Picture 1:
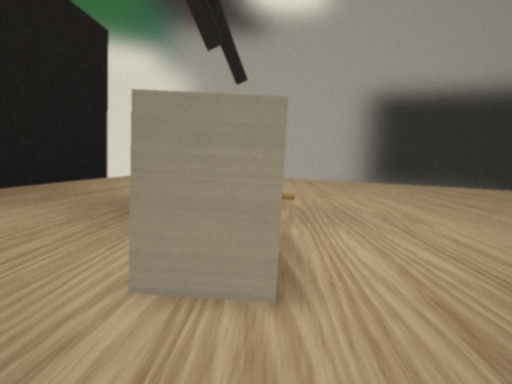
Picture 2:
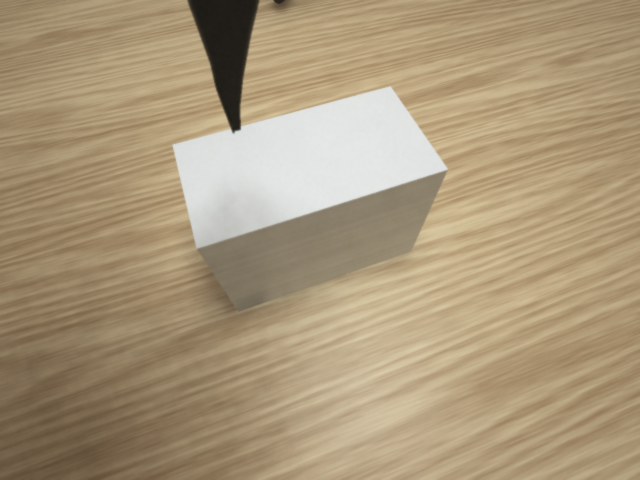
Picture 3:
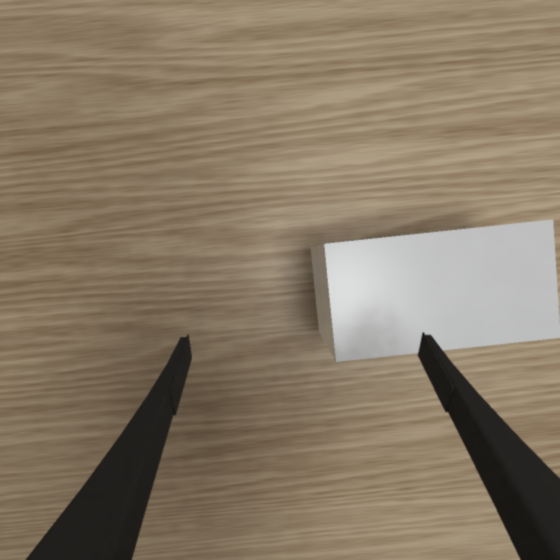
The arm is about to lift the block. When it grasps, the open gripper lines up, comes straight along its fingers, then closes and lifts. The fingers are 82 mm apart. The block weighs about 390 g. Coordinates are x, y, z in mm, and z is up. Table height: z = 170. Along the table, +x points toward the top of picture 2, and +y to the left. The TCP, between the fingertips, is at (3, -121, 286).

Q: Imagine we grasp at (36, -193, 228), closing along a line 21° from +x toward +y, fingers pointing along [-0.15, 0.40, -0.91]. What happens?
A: It's held firmly, and lifts cleanly.
